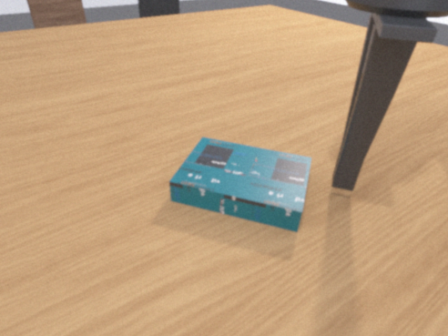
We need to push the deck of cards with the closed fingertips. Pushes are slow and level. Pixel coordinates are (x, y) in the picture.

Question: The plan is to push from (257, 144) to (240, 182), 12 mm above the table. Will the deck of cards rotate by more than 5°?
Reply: No.
